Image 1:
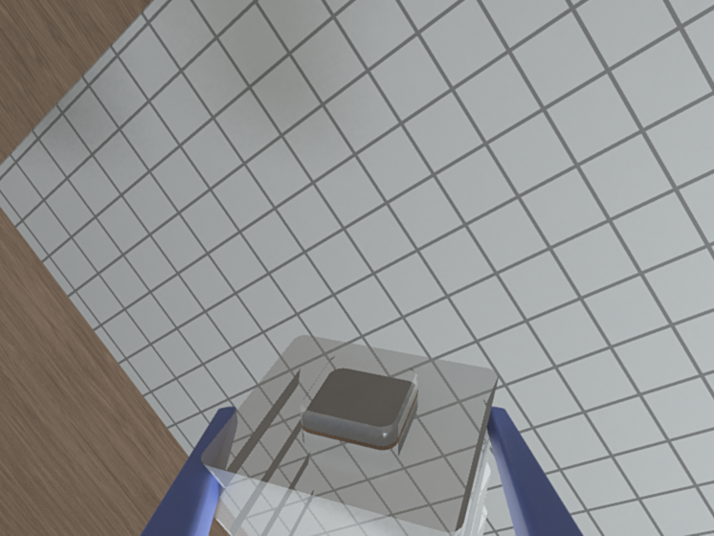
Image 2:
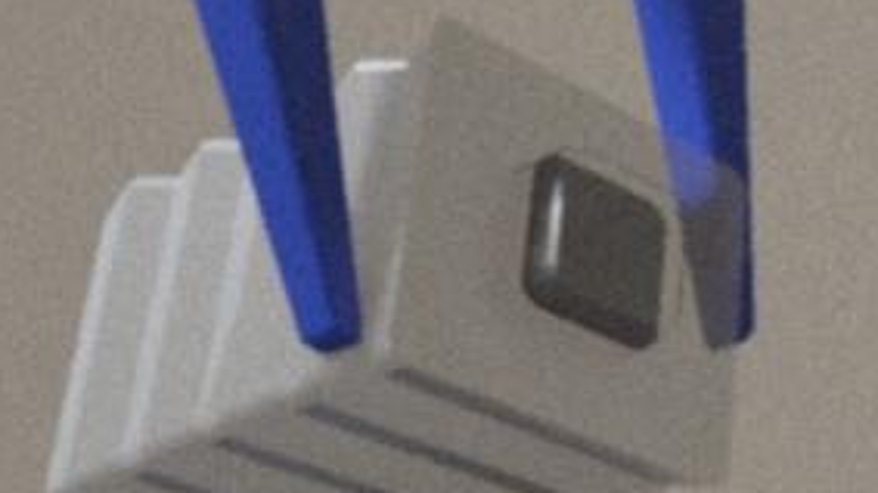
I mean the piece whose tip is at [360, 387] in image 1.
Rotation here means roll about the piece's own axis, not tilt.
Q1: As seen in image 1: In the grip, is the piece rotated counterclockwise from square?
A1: No
